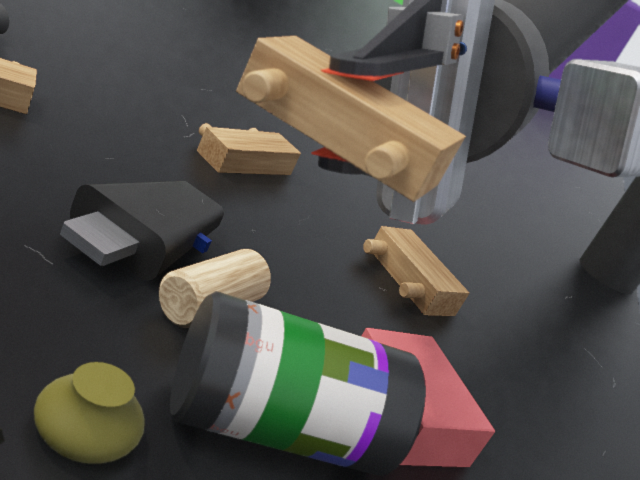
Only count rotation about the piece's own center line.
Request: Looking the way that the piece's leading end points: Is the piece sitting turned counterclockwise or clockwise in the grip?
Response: Counterclockwise

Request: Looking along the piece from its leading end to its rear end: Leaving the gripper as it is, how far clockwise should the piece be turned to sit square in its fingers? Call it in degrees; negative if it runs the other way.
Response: -20

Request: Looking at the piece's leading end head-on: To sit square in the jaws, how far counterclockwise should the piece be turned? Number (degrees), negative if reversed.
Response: +20
